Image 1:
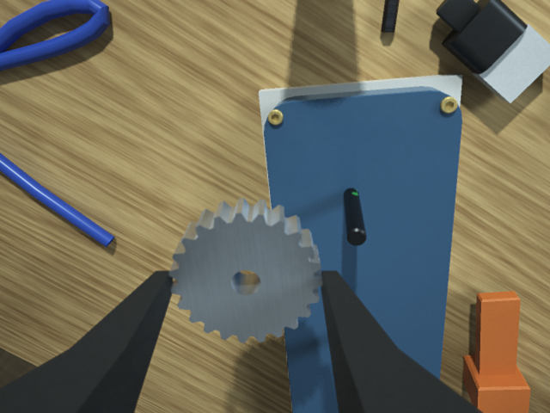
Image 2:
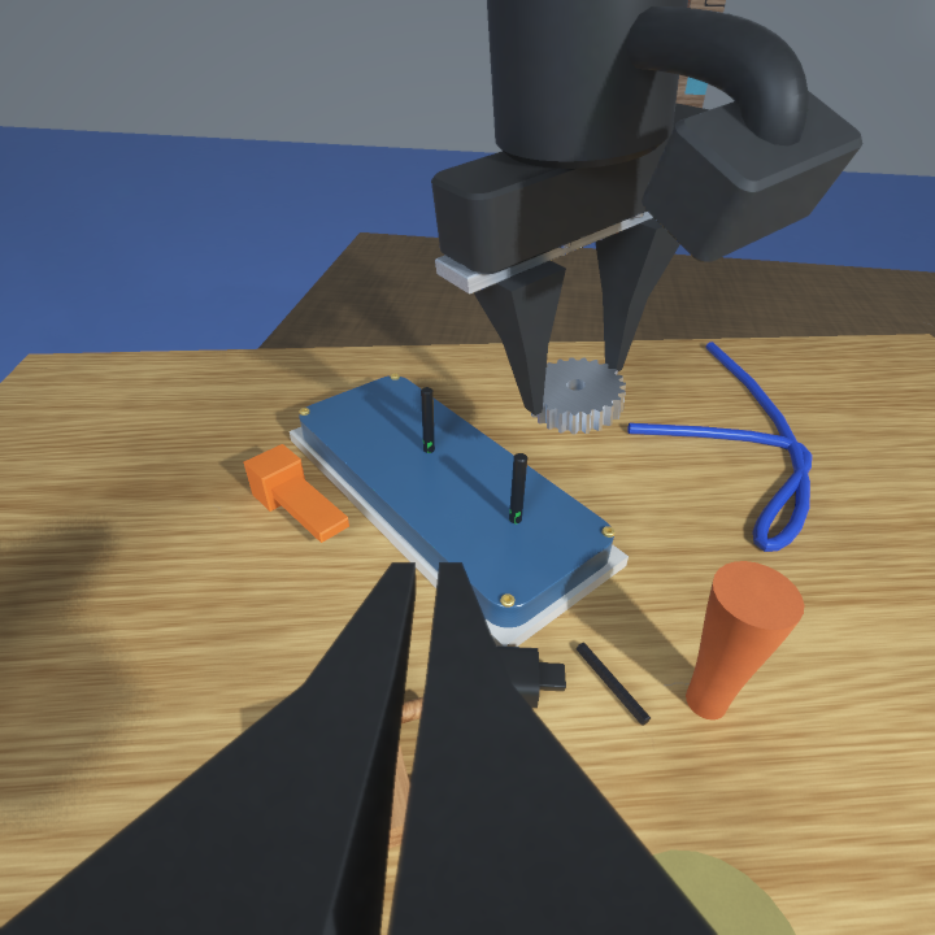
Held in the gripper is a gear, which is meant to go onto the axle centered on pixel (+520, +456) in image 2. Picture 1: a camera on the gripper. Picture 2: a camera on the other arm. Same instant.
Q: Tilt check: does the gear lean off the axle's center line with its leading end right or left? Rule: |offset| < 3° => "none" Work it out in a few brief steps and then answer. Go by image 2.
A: Leading end at (575, 403)
10 mm back along its center line: (576, 385)
If it were straight, that would be at (578, 384)
The difference has a component of 2.2 px left
At about 2.31 px/mm, that's 2.2 / 2.31 = 1.0 mm
Its rear end leans asin(1.0 / 10) = 6° that way, so its leading end points right
Answer: right
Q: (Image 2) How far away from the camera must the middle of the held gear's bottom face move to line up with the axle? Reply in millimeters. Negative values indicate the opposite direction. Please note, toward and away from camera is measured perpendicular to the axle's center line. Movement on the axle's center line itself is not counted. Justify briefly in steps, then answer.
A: Image 2: leading end at (575, 403), axle at (520, 456)
Image 1: leading end at (248, 262), axle at (356, 238)
Let g be the gap along the axis, d the offset away from image 2's camera, and s the offset to the right in image 2
s ≈ 21.3 mm
In image 2 it looks 25.6 mm out along the axis: 0.79 g + 0.62 d - 0.03 s = 25.6
In image 1 it looks -32.8 mm across the axis (right is positive): -0.82 d - 0.58 s = -32.8
Solving: g = 13.6 mm, d = 24.9 mm
Answer: -24.9
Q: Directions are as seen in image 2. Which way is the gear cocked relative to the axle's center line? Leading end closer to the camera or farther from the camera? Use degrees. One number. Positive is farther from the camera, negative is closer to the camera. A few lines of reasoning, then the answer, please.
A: If it were straight, the gear would be seen about 57° from end-on
It's seen about 52° from end-on
Its rear end leans 57 - 52 = 5° closer to the camera, so its leading end points farther from the camera
Answer: 5
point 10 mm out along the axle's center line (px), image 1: (358, 253)
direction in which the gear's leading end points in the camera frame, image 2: [0.09, 0.73, 0.68]
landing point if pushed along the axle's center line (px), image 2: (572, 428)
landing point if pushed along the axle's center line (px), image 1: (256, 241)
